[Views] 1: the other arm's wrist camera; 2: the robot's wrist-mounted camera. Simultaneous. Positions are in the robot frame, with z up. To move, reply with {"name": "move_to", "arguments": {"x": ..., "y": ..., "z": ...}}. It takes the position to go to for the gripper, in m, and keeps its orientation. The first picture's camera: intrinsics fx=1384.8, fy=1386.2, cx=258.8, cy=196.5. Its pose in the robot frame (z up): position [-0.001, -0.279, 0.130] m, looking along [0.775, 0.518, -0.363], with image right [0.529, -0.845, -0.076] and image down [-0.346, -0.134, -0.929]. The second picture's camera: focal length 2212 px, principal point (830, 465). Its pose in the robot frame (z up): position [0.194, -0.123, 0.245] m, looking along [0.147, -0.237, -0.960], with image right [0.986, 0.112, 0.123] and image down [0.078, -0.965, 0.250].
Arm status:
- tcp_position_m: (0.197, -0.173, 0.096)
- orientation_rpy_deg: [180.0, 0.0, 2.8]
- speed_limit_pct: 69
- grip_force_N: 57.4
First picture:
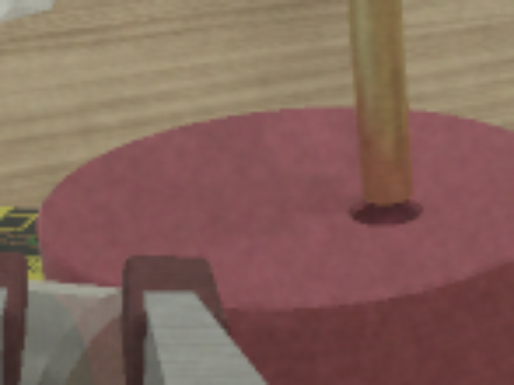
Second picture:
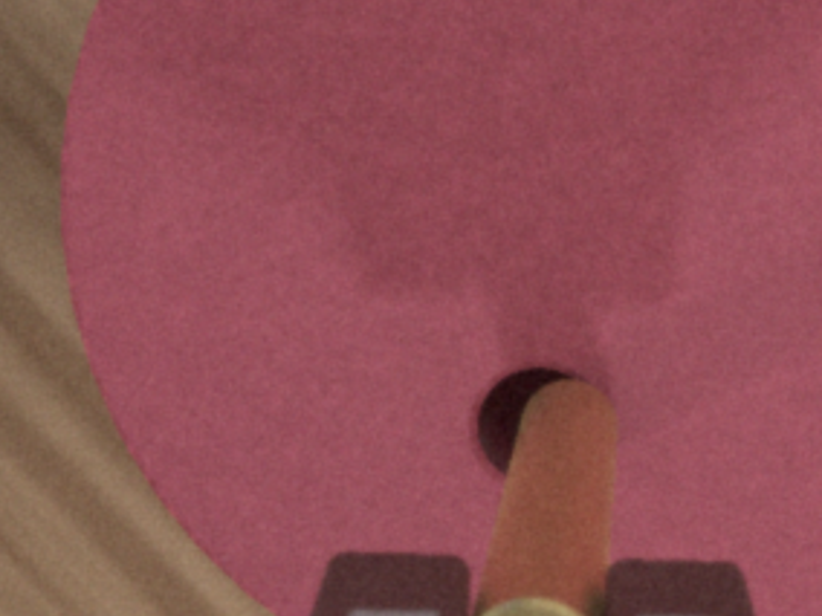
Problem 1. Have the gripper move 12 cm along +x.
{"name": "move_to", "arguments": {"x": 0.317, "y": -0.173, "z": 0.096}}
